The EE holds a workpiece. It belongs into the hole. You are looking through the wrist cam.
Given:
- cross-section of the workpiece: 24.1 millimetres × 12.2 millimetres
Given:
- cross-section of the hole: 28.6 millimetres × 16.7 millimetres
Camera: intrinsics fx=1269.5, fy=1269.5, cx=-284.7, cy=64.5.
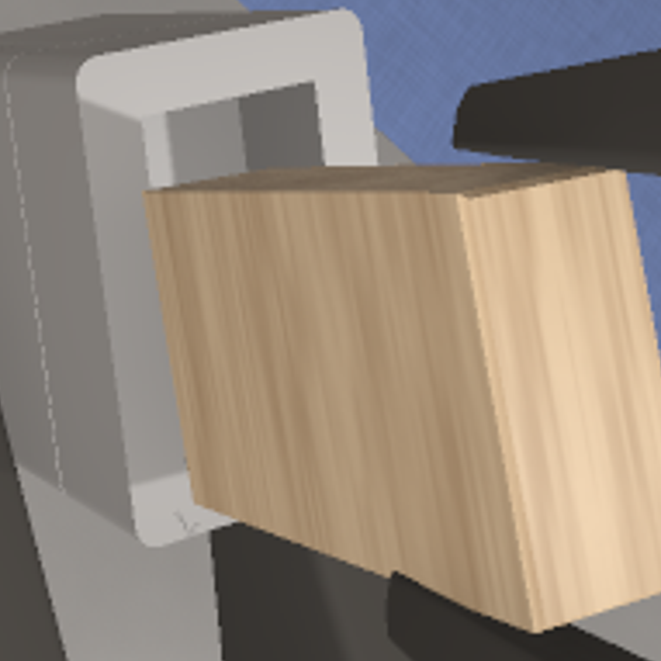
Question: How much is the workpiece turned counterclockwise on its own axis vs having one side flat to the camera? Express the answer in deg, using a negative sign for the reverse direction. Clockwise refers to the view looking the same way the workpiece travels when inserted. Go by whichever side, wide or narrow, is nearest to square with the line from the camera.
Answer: 18
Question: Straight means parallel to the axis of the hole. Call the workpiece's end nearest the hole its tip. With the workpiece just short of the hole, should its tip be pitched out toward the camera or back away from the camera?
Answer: Out toward the camera
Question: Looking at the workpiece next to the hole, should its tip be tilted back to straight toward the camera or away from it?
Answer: Its tip should be tilted back toward the camera.
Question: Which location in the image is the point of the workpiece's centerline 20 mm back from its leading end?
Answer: (436, 365)
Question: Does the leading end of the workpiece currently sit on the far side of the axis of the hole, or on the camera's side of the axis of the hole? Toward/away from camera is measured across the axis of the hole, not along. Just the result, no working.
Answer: camera's side
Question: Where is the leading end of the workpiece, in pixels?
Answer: (230, 331)
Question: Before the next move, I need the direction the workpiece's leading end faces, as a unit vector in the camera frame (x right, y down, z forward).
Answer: [-0.27, 0.09, 0.96]
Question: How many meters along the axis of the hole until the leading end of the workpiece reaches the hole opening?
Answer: 0.0016 m
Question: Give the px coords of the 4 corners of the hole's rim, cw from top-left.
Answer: (141, 116), (314, 80), (355, 418), (187, 470)
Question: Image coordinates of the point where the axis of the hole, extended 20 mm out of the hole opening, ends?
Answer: (464, 328)
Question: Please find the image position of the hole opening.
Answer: (251, 272)
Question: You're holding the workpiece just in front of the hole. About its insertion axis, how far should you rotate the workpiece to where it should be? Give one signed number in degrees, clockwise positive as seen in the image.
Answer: -2°
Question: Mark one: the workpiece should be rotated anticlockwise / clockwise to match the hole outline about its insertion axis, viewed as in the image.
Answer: anticlockwise
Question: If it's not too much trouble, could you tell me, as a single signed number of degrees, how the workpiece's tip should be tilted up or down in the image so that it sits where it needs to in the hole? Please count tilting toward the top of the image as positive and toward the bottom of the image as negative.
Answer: +6°
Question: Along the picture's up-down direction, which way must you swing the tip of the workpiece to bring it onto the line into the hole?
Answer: Upward
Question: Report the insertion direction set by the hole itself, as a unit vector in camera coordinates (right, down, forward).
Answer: [-0.29, -0.02, 0.96]
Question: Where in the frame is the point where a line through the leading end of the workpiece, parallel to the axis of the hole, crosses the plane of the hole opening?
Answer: (216, 326)
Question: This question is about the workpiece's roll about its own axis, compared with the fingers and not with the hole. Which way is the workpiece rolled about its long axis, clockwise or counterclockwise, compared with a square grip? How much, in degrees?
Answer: 16 degrees counterclockwise
